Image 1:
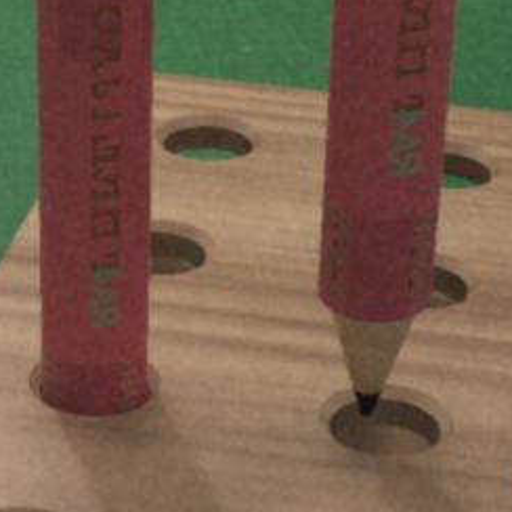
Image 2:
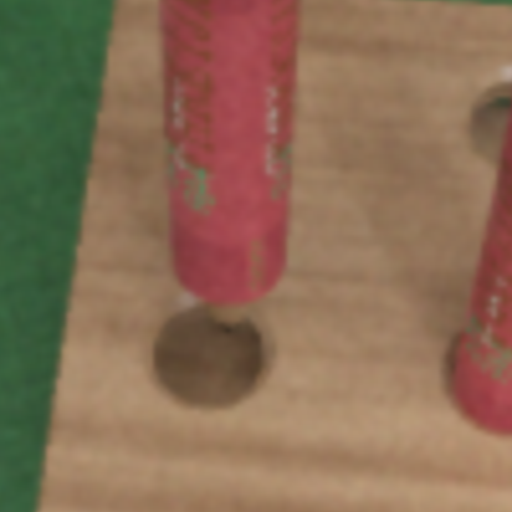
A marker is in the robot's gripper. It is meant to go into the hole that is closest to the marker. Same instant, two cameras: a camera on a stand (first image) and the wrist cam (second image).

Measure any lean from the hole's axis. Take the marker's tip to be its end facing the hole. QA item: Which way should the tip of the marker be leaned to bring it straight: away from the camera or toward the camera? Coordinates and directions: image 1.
The tip should be leaned 2.3° toward the camera.
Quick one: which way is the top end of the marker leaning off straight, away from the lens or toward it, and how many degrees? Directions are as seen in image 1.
Toward the lens, 2.3°
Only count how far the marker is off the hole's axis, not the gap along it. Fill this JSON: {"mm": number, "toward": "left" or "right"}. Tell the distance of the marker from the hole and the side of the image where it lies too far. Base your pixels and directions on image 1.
{"mm": 2.6, "toward": "left"}
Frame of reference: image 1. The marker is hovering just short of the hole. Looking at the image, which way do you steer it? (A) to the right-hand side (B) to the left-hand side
A
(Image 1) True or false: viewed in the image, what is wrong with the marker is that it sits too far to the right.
False
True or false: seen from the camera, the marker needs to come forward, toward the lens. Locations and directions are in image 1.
False
